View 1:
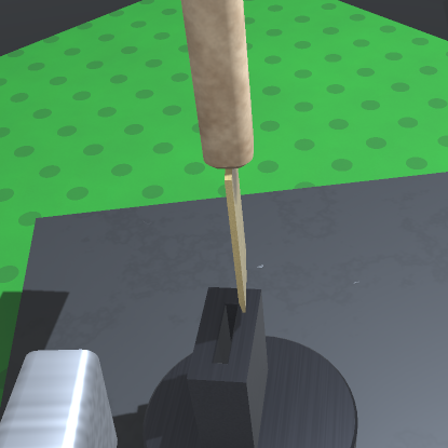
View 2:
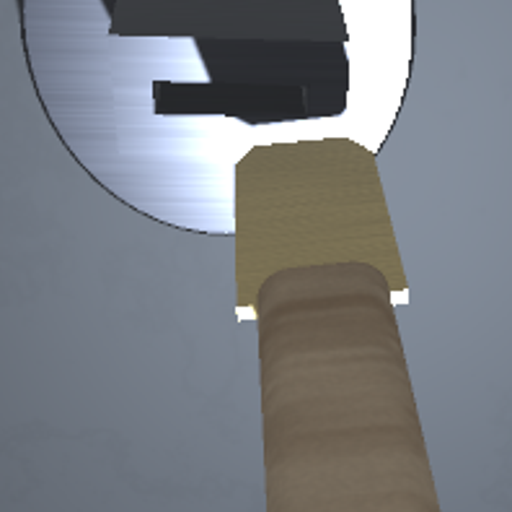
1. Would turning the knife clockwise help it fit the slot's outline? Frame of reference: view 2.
Yes.
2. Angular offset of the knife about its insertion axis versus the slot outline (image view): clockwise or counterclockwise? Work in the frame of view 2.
counterclockwise
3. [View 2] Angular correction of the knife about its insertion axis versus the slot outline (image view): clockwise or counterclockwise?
clockwise
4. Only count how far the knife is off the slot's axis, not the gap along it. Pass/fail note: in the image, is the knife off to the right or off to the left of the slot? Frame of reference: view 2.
Off to the right
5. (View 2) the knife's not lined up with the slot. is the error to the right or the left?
to the right
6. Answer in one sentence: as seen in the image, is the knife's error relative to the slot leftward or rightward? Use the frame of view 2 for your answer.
Its error is rightward.
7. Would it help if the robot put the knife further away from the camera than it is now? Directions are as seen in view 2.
No
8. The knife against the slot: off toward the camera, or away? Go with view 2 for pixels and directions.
away
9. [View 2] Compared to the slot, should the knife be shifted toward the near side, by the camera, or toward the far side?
Toward the near side, 5.4 mm.
